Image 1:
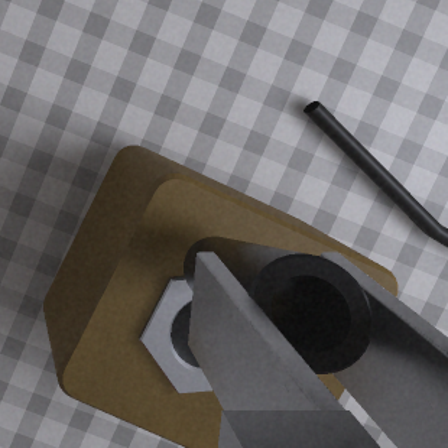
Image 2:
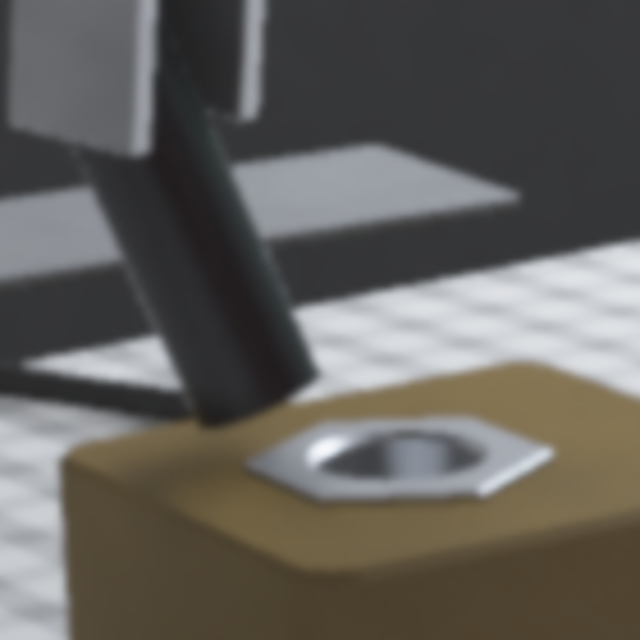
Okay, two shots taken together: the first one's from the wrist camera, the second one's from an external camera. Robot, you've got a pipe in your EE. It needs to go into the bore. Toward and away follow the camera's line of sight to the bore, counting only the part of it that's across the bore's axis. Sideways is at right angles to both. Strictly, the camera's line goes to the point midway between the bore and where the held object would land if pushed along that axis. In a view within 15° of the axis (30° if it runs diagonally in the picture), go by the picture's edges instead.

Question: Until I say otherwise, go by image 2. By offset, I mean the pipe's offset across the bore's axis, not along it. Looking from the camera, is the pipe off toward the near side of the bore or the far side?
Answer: Far side
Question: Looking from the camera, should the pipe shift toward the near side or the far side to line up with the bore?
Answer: Near side
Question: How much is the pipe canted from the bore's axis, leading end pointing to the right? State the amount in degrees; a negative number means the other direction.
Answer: +21
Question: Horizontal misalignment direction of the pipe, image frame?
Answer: left
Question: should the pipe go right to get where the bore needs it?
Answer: yes
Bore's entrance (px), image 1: x=210, y=334
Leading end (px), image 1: x=218, y=270
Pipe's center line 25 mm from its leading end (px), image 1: x=249, y=284
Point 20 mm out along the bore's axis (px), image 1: x=249, y=387
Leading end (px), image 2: x=259, y=399
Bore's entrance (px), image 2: x=398, y=455
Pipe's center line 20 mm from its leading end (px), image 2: x=191, y=248
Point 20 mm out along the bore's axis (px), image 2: x=393, y=289
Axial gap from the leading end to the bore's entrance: 5 mm
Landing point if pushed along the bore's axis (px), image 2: x=261, y=436
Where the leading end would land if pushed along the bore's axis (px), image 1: x=210, y=262
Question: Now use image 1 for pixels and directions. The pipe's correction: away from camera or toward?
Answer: Away from the camera.
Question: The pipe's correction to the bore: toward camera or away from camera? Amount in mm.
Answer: Away from camera, 15 mm.
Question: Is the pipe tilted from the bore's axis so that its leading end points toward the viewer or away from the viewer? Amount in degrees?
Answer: 21° away
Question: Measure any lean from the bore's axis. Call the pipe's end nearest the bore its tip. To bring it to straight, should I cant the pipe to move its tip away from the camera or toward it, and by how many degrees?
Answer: Tip toward the camera, 21°
